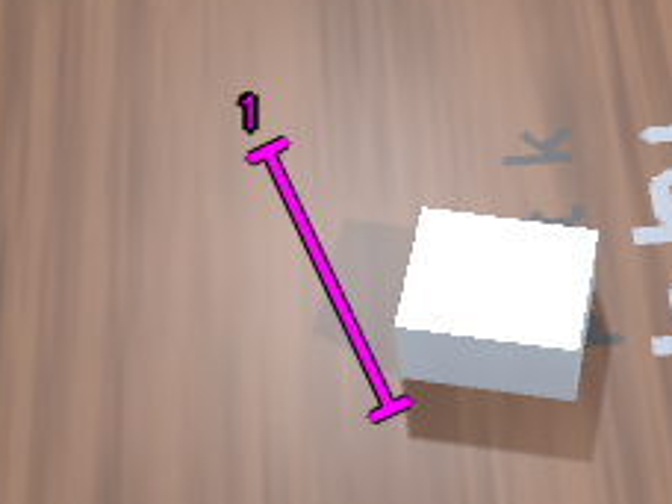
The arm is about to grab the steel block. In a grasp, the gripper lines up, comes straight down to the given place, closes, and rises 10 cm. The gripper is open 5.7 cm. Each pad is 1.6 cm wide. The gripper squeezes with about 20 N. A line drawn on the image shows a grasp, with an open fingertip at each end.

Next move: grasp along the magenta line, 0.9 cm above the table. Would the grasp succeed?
No
